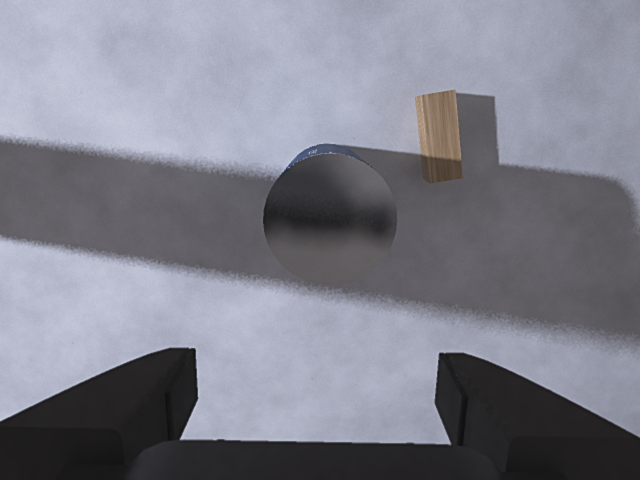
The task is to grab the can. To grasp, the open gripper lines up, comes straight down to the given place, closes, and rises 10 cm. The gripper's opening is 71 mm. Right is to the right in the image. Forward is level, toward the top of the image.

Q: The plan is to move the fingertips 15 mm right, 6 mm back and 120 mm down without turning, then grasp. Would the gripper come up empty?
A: Yes

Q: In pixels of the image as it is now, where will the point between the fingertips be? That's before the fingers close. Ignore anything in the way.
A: [346, 269]

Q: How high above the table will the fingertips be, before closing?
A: 100 mm

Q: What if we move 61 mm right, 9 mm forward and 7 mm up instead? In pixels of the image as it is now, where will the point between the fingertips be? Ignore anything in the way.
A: [537, 359]

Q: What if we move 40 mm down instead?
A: [317, 320]
